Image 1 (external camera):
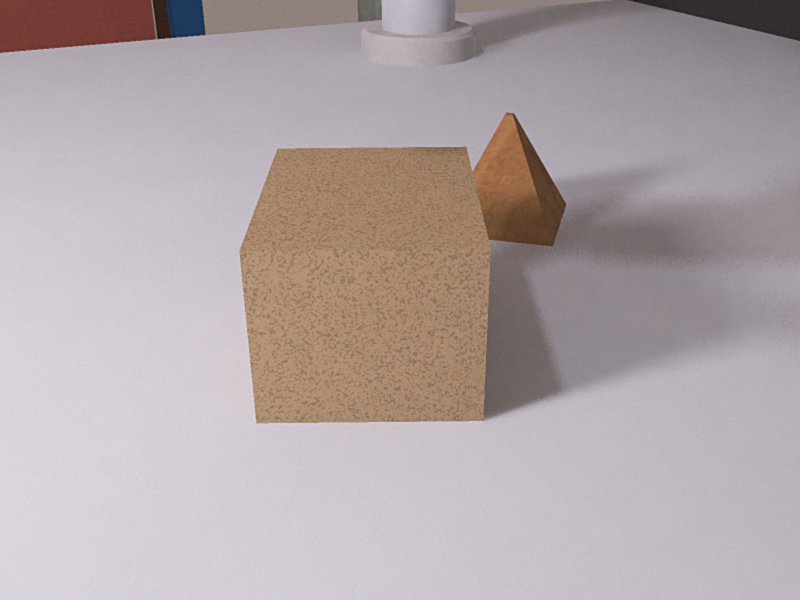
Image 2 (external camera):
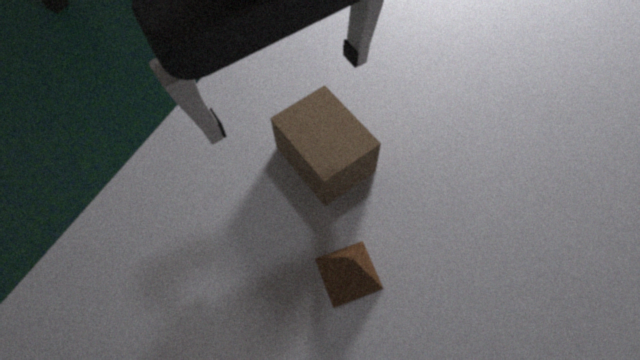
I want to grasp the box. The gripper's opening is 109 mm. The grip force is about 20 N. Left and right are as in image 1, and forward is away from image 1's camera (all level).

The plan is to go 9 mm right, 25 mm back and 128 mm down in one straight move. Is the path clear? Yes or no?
No
